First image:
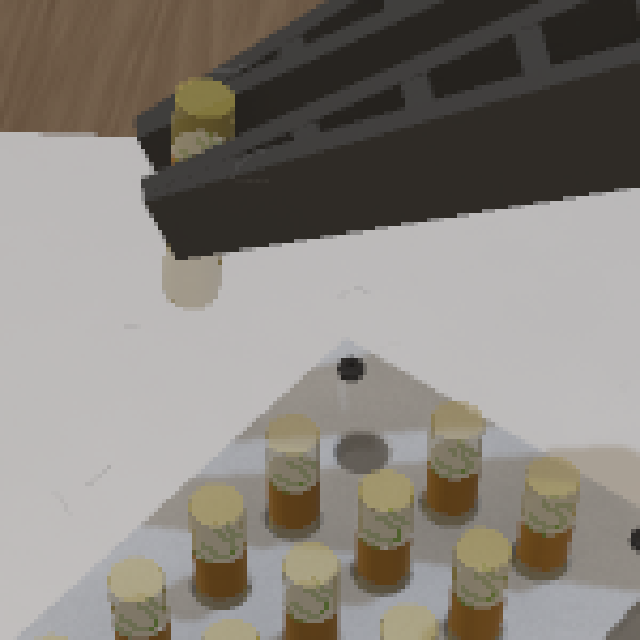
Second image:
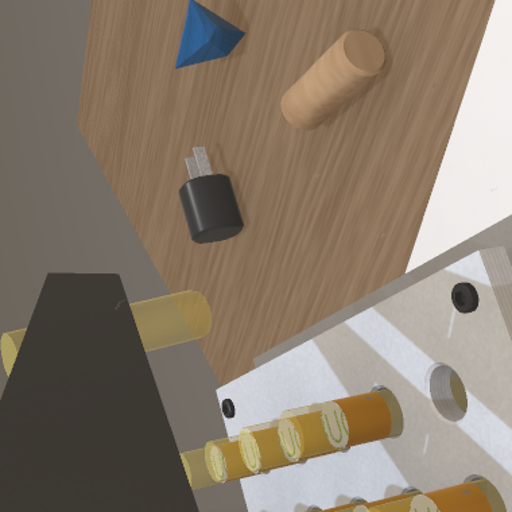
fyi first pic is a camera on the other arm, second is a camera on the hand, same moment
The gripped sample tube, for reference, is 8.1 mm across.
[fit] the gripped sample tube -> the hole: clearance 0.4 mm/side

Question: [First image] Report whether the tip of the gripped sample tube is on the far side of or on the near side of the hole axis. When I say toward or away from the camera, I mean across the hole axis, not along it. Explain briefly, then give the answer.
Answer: The first image: tip at (190,292), hole at (362,450)
The second image: tip at (199,312), hole at (445,394)
Let g be the gap along the axis, d the offset away from the first image's camera, and s the offset to the right in the first image
s ≈ -25.8 mm
In the first image it looks 22.3 mm out along the axis: 0.67 g + 0.74 d + 0.05 s = 22.3
In the second image it looks 33.6 mm out along the axis: 0.8 g - 0.43 d - 0.41 s = 33.6
Solving: g = 30.9 mm, d = 3.9 mm
Final answer: far side
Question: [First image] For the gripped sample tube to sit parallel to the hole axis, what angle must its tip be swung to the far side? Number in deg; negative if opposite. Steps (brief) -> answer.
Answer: Tip at (190,292)
30 mm back along its center line: (203,121)
If it were straight, that would be at (177,122)
The difference has a component of 1.5 px to the far side
At about 4.95 px/mm, that's 1.5 / 4.95 = 0.3 mm
Its back end leans asin(0.3 / 30) = 1° that way, so its tip points to the near side
Final answer: 1
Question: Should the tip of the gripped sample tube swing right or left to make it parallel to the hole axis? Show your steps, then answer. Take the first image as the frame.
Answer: Tip at (190,292)
30 mm back along its center line: (203,121)
If it were straight, that would be at (177,122)
The difference has a component of 26.2 px right
At about 7.48 px/mm, that's 26.2 / 7.48 = 3.5 mm
Its back end leans asin(3.5 / 30) = 7° that way, so its tip points left
Final answer: right
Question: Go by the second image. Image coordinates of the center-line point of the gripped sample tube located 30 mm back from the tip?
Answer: (32,353)
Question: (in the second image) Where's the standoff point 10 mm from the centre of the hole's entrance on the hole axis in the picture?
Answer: (391,405)
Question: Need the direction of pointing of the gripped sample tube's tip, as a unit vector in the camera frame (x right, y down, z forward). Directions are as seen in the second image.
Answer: [0.89, -0.18, 0.41]
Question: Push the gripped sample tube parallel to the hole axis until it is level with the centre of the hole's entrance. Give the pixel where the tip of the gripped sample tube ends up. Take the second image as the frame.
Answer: (357,286)
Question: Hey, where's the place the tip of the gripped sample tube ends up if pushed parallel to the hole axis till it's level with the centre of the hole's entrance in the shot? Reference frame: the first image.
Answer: (202,436)
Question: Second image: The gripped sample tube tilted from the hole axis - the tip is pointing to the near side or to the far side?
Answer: far side
